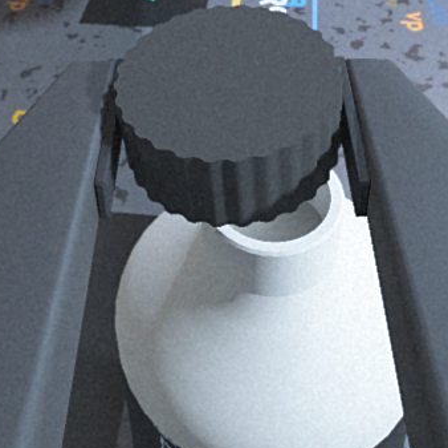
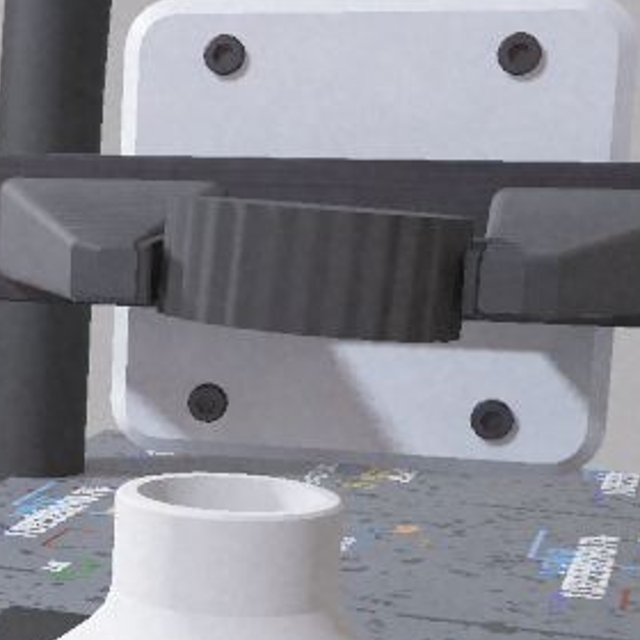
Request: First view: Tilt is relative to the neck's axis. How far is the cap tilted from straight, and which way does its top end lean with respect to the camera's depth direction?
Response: 2 degrees, top end toward the camera
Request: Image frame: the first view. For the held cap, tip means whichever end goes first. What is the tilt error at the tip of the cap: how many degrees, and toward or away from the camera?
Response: 2° away from the camera
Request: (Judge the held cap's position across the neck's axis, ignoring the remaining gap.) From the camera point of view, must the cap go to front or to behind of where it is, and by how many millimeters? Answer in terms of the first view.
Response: To behind, 4.9 mm
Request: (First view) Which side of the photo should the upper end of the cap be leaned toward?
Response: The right.
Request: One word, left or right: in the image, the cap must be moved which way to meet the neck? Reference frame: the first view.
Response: right
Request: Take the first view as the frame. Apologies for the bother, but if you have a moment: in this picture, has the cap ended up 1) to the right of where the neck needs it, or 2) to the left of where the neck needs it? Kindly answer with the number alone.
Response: 2
